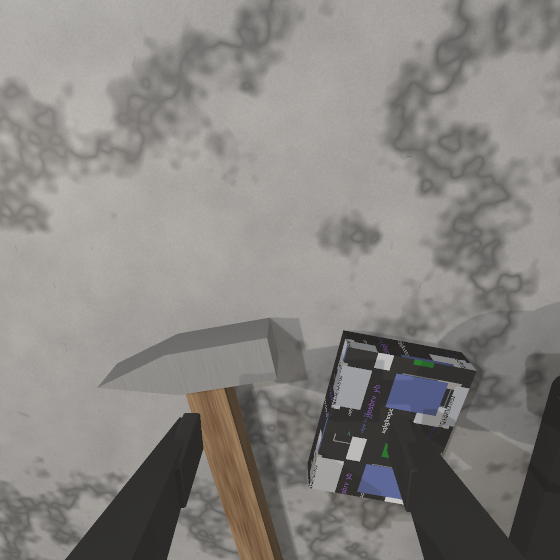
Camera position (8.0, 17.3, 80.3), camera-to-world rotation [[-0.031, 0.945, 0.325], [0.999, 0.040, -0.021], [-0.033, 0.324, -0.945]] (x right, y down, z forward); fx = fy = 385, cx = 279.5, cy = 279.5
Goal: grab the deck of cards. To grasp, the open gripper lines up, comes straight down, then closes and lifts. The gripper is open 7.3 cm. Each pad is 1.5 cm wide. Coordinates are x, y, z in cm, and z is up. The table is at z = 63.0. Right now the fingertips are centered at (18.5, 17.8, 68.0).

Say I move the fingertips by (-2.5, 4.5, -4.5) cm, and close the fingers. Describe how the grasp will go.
It slips out as the fingers close.
